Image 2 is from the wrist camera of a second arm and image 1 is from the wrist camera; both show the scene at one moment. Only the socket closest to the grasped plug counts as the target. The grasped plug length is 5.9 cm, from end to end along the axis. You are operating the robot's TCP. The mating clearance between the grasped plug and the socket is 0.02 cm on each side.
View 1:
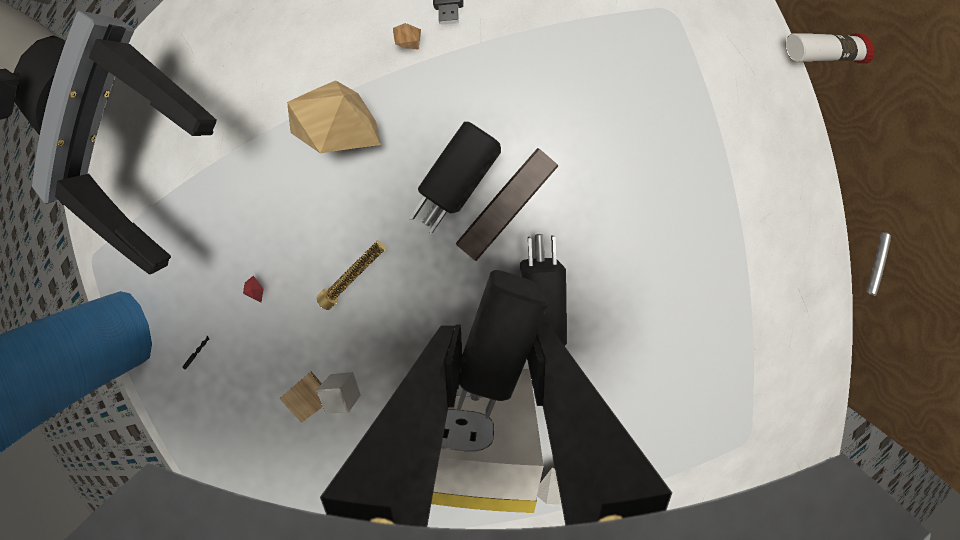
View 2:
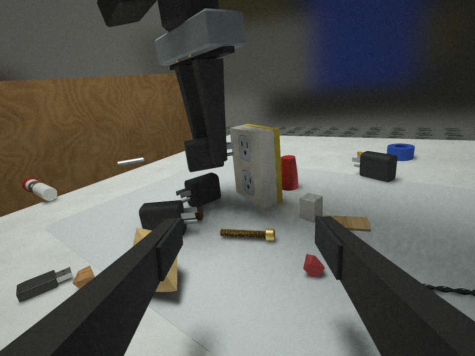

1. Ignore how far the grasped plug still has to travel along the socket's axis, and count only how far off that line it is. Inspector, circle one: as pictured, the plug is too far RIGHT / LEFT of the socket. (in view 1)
Right

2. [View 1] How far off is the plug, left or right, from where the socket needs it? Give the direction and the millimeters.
5.1 mm right

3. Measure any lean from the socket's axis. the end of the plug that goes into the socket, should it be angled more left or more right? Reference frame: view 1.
right

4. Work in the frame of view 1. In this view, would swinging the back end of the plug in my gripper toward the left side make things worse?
No

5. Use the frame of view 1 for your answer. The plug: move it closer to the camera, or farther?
Farther

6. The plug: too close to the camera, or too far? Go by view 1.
Too close

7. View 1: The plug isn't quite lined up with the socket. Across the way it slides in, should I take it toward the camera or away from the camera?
away
